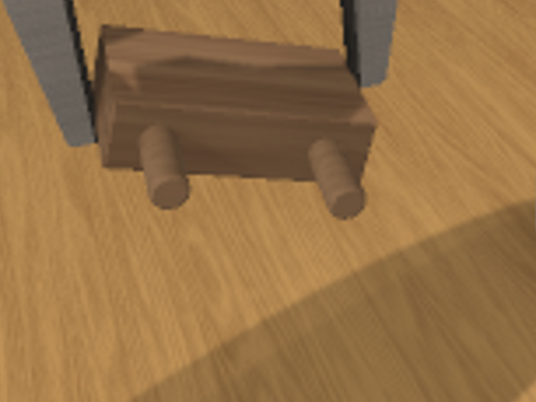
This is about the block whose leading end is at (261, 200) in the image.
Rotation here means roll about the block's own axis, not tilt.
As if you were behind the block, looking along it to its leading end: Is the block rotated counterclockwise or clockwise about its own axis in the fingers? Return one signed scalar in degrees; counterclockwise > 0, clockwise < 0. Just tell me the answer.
18.4
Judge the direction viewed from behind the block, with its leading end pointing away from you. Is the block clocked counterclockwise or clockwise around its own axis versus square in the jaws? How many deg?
18.4° counterclockwise
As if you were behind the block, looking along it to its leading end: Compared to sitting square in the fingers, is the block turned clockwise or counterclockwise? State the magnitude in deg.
18.4° counterclockwise
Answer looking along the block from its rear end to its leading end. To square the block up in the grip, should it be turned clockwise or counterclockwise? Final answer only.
Clockwise
